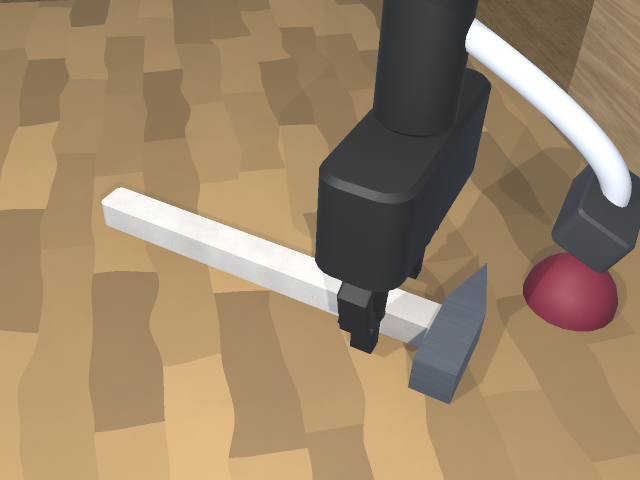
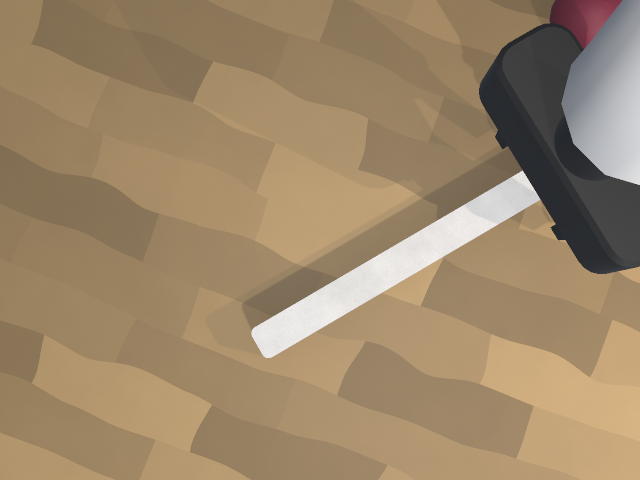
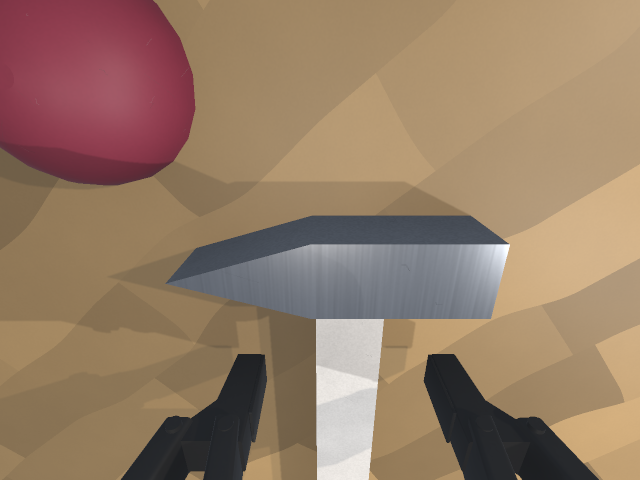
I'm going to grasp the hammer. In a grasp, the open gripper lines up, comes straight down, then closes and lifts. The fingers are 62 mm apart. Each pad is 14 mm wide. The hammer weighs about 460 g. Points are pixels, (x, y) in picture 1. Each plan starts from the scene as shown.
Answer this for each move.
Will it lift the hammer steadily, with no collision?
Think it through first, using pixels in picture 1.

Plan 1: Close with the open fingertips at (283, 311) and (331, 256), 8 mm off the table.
Way in: clear.
The fingers overlap it by 11 mm from their tips.
Width at the pads: 23 mm
Once gripped, the pads press on it head-on.
Weight: about 460 g
Center of mass: (423, 324), 81 mm horizontally from the middle of where it's gripped
That's more twist than the pads can resist.
Answer: No.

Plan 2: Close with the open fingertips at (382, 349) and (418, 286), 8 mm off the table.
Way in: clear.
The fingers overlap it by 11 mm from their tips.
Width at the pads: 22 mm
Once gripped, the pads press on it head-on.
Weight: about 460 g
Center of mass: (423, 324), 16 mm horizontally from the middle of where it's gripped
The pads can hold that.
Answer: Yes.

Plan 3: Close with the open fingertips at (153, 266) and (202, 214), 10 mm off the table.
Way in: clear.
The fingers overlap it by 9 mm from their tips.
Width at the pads: 22 mm
Once gripped, the pads press on it head-on.
Weight: about 460 g
Center of mass: (423, 324), 178 mm horizontally from the middle of where it's gripped
That's more twist than the pads can resist.
Answer: No.

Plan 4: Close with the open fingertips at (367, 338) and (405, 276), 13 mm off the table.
Way in: clear.
The fingers overlap it by 6 mm from their tips.
Width at the pads: 22 mm
Once gripped, the pads press on it head-on.
Weight: about 460 g
Center of mass: (423, 324), 26 mm horizontally from the middle of where it's gripped
The pads can hold that.
Answer: Yes.

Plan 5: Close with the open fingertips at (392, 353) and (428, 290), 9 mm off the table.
Way in: clear.
The fingers overlap it by 11 mm from their tips.
Width at the pads: 22 mm
Once gripped, the pads press on it head-on.
Weight: about 460 g
Center of mass: (423, 324), 9 mm horizontally from the middle of where it's gripped
The pads can hold that.
Answer: Yes.
